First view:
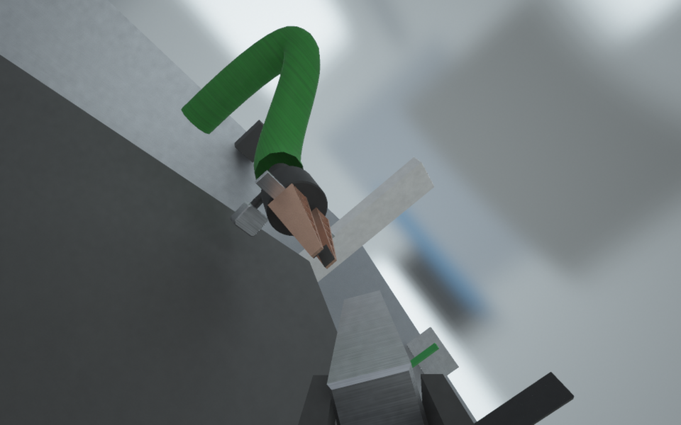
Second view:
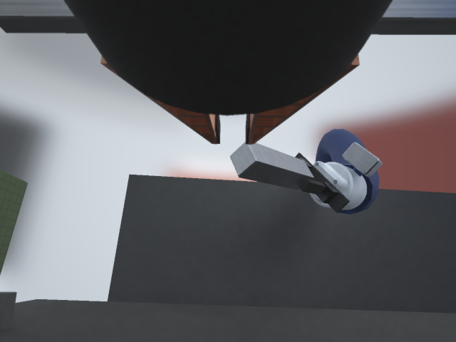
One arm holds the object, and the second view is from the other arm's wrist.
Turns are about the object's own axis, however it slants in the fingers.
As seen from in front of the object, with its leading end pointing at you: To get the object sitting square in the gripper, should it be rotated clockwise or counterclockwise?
counterclockwise
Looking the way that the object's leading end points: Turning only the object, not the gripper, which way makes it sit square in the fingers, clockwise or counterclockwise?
clockwise
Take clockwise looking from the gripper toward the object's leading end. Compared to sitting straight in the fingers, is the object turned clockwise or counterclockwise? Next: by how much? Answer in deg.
13° counterclockwise
